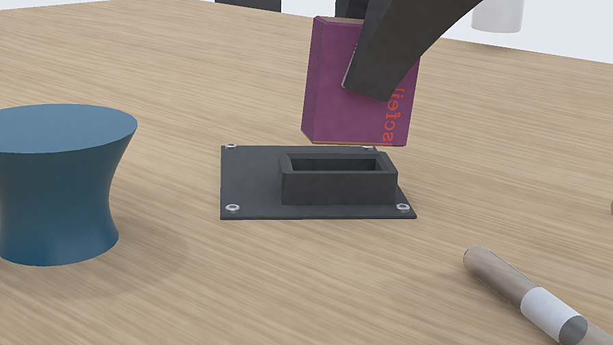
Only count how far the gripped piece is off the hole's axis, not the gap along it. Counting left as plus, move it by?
6.1 mm
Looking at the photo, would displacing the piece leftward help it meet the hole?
Yes
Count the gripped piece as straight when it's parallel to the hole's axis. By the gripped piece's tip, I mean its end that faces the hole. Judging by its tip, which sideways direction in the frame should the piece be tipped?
Right
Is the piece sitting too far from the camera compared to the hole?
No
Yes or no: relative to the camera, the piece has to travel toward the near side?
No
